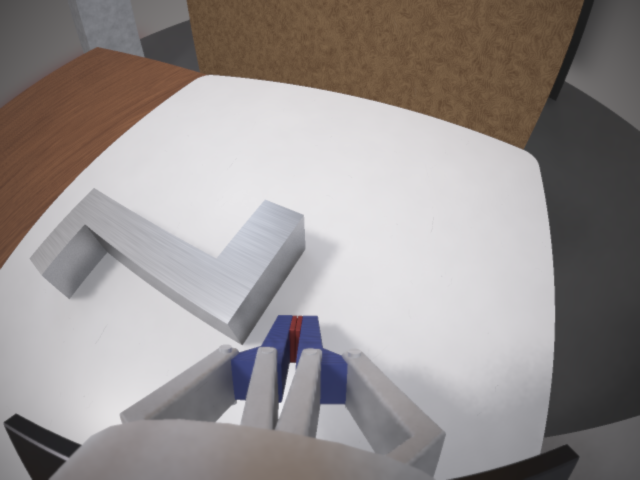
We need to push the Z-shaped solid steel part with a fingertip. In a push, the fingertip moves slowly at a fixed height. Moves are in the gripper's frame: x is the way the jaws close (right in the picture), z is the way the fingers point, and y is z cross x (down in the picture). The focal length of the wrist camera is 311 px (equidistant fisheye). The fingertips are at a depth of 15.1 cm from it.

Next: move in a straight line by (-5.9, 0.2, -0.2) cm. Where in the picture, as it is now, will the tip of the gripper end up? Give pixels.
(186, 330)

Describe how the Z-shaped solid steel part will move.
It slides, and turns clockwise by about 15° (seen from above).

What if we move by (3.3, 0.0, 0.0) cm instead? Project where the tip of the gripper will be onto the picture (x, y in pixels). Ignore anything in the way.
(363, 331)

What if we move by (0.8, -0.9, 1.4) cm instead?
(315, 306)
